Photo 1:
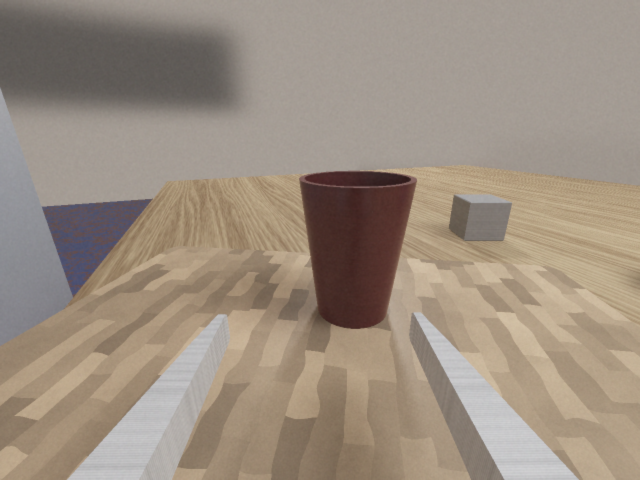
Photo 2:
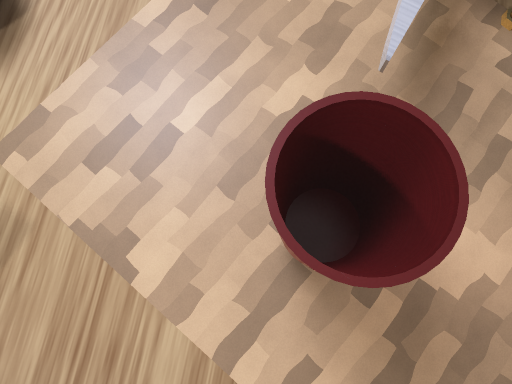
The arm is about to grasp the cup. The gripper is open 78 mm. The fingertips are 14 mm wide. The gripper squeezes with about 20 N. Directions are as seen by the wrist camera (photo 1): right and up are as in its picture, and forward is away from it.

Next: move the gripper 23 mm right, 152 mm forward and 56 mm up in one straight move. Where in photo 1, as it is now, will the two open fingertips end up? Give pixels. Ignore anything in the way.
[302, 219] and [384, 219]

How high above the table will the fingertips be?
46 mm

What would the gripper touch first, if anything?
The cup
